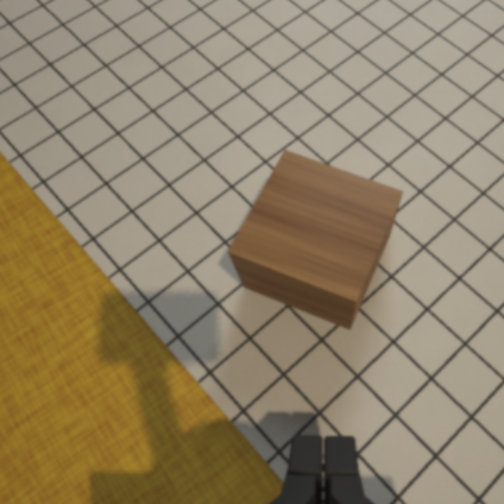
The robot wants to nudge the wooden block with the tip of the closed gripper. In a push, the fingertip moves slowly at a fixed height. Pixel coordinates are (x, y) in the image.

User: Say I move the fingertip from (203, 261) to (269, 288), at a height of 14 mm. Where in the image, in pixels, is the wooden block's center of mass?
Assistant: (318, 242)

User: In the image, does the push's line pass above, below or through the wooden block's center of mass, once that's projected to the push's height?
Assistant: Below it

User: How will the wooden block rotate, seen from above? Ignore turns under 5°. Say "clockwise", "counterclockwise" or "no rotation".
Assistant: counterclockwise
